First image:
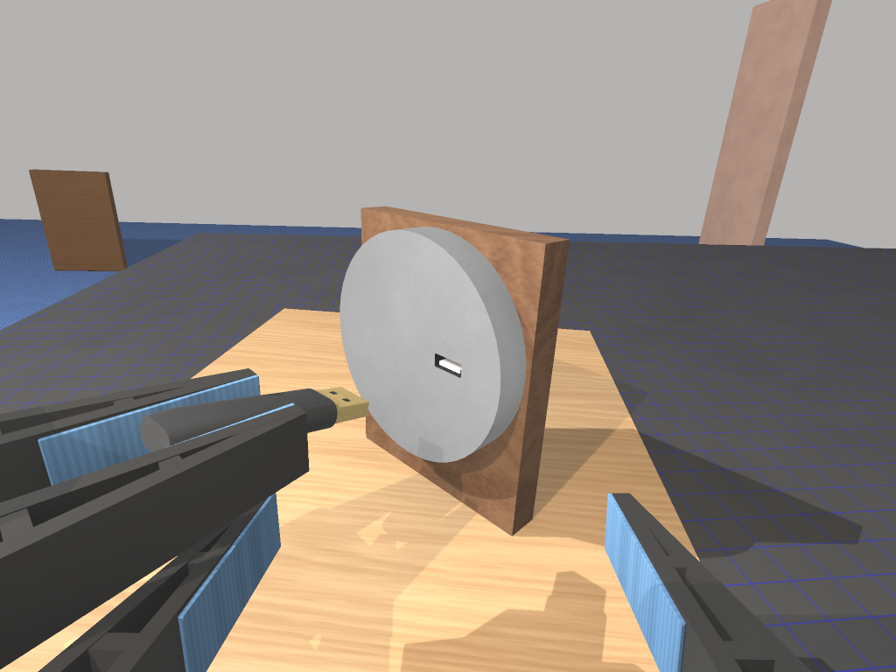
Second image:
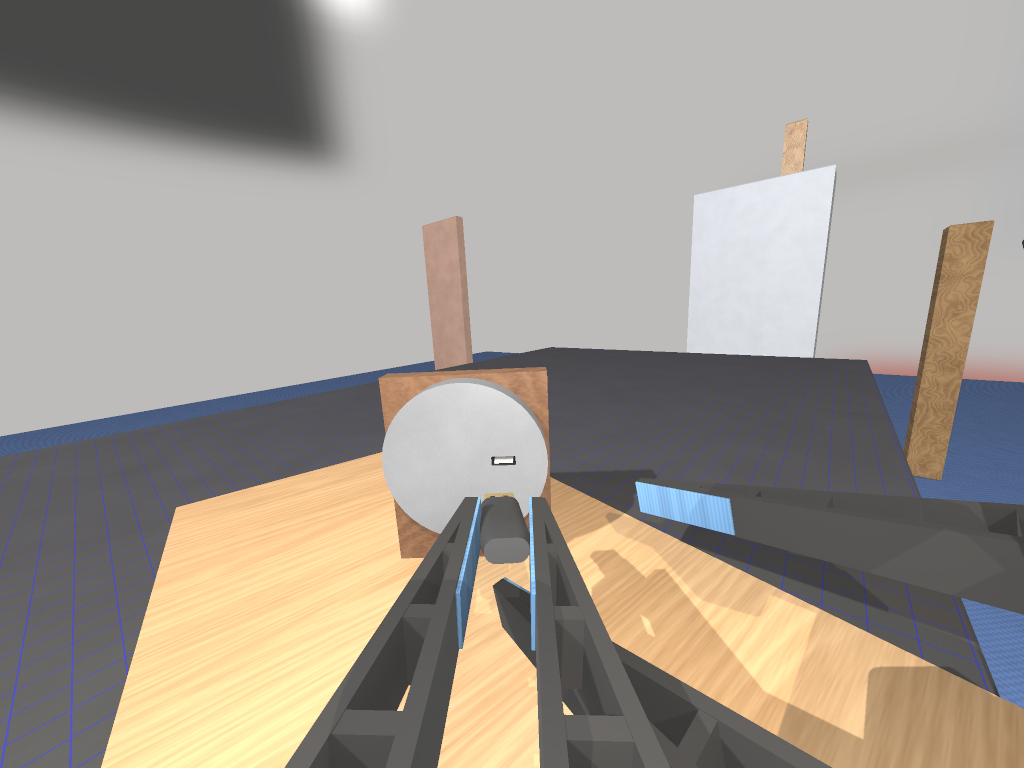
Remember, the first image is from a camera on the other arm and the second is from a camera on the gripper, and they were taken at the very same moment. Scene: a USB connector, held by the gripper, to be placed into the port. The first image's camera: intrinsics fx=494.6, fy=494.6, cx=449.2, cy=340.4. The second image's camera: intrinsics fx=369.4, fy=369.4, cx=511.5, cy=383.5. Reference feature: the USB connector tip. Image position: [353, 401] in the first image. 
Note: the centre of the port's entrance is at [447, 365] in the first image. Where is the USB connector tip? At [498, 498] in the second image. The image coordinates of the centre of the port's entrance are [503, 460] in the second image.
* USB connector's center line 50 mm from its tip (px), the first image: [169, 435]
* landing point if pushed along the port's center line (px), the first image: [447, 364]
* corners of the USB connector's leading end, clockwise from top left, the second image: [483, 493], [513, 492], [513, 503], [483, 504]
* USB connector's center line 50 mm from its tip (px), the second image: [506, 546]

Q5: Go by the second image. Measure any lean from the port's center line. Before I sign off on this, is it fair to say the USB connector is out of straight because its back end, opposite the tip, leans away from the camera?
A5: No

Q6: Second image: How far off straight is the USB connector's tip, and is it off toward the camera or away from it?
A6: 15°, away from the camera
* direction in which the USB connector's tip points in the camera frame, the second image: [-0.08, 0.04, 1.00]
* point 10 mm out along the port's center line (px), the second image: [502, 469]

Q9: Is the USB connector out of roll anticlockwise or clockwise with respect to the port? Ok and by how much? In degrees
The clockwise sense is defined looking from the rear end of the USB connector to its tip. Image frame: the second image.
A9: clockwise, 2°
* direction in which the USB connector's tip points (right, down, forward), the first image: [0.57, -0.04, 0.82]
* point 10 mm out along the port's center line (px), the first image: [425, 373]
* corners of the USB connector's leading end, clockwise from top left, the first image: [340, 386], [370, 401], [366, 416], [338, 400]

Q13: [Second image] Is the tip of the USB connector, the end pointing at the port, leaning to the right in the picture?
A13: No
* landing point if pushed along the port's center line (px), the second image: [503, 460]

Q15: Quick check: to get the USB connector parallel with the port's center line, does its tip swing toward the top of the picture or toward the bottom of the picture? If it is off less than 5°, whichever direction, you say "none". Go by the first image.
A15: up
